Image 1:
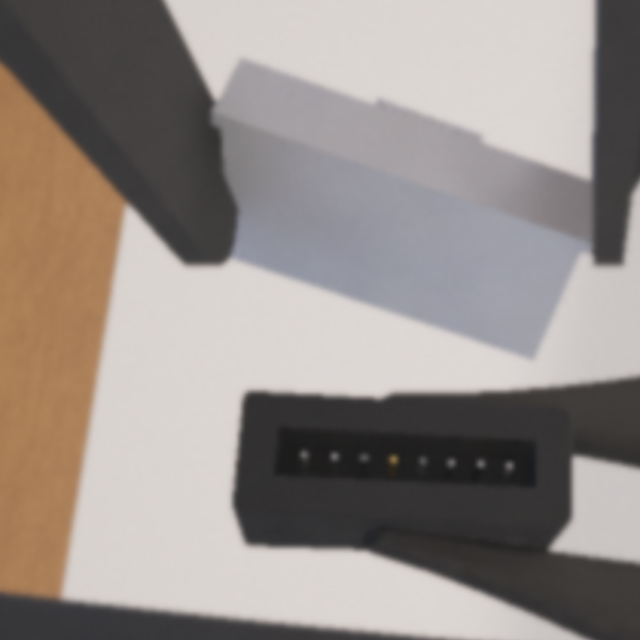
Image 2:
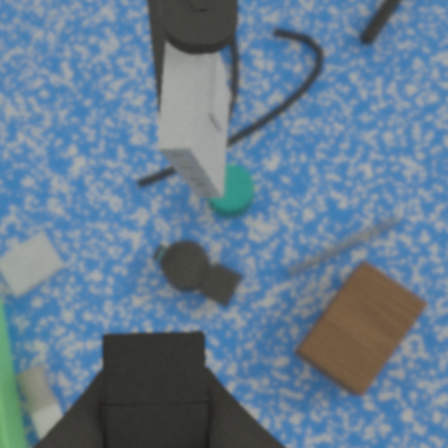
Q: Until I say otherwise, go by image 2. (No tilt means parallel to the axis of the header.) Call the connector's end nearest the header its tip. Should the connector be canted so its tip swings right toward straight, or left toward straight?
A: Right
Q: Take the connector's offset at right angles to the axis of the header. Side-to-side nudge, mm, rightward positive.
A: -9.7 mm
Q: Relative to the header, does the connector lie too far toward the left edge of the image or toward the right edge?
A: It lies too far toward the right edge.
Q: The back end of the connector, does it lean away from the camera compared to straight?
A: No
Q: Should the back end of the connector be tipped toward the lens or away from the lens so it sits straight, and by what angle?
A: Away from the lens, 2°
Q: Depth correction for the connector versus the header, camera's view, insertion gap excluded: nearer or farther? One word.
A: nearer
